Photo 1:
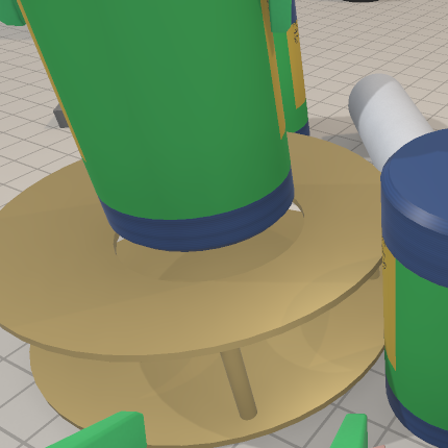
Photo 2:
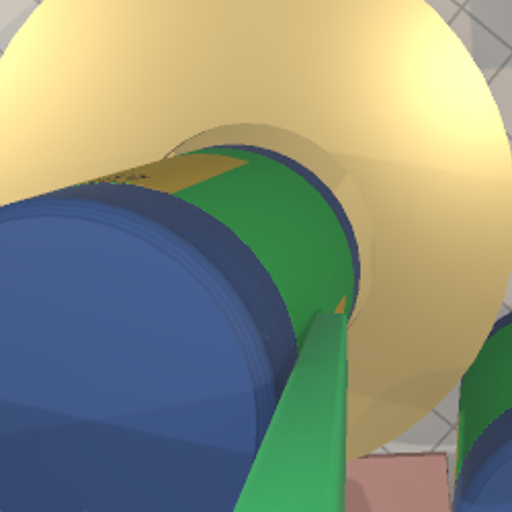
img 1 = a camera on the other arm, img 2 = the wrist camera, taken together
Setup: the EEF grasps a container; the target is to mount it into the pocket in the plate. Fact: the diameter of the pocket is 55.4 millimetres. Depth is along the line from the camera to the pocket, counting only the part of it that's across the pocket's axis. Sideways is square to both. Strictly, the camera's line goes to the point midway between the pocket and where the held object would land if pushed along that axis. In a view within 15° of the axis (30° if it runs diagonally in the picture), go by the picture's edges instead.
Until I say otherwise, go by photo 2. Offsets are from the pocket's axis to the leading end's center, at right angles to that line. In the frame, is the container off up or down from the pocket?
down
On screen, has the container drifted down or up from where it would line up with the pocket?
Down
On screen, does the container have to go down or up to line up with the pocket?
Up
